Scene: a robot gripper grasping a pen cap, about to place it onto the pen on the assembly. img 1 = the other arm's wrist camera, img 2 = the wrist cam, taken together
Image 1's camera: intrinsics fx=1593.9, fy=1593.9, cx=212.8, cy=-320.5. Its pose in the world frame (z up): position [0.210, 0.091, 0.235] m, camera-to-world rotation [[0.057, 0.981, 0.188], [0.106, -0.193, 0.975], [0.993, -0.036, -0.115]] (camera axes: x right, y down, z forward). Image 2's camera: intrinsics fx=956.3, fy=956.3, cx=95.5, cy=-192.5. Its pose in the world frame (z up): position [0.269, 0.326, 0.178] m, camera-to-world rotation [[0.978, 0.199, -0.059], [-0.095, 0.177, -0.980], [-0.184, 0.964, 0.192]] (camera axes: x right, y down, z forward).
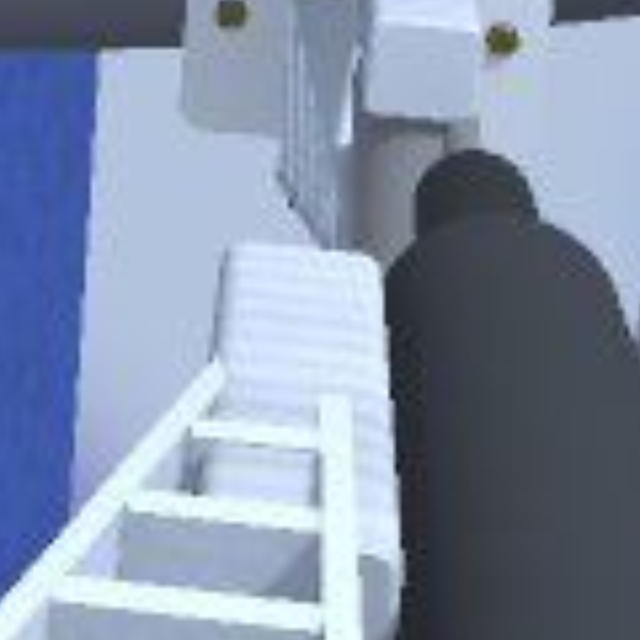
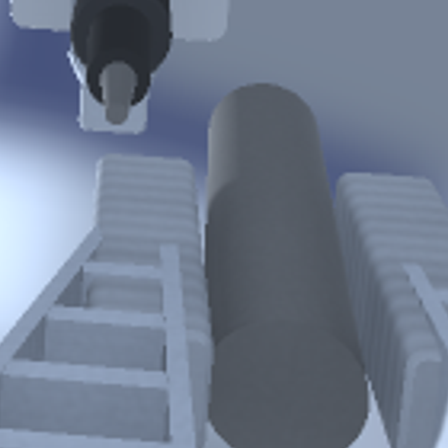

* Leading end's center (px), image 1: [424, 322]
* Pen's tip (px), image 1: [460, 143]
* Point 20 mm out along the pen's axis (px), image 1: [442, 50]
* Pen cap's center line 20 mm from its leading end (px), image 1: [418, 194]
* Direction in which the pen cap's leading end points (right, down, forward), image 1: [-0.10, 0.23, -0.97]
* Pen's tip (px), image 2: [116, 114]
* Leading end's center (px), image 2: [263, 133]
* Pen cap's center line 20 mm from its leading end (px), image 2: [270, 229]
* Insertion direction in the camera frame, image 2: [0.05, -0.15, 0.99]
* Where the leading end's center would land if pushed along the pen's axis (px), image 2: [259, 118]
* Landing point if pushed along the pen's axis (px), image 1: [428, 348]
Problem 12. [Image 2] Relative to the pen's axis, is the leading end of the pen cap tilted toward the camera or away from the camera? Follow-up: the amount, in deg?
0.5° toward
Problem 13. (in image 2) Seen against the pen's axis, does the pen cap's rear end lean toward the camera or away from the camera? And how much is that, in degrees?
0.5° away
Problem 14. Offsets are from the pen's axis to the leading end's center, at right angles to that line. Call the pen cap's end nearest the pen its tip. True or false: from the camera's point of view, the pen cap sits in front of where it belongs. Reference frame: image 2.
False
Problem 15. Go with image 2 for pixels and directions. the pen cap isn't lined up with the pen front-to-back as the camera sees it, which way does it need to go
forward, toward the camera
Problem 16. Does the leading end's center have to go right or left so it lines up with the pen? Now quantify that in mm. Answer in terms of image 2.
18.0 mm left
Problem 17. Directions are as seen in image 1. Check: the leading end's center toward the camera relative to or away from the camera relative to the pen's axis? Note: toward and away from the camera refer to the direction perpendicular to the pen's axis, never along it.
Away
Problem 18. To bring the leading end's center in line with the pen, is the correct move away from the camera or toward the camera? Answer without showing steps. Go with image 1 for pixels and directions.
Toward
